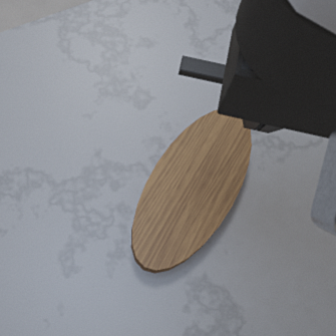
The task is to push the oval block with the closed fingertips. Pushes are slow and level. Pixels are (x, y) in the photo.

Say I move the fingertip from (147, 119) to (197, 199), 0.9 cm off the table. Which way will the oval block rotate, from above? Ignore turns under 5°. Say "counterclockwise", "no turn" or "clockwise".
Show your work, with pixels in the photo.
In the photo, it goes mostly down.
The center of mass is at (192, 187).
The push's line passes through the center of mass.
Pushing down, through the center of mass, slides it with almost no turn.
Answer: no turn
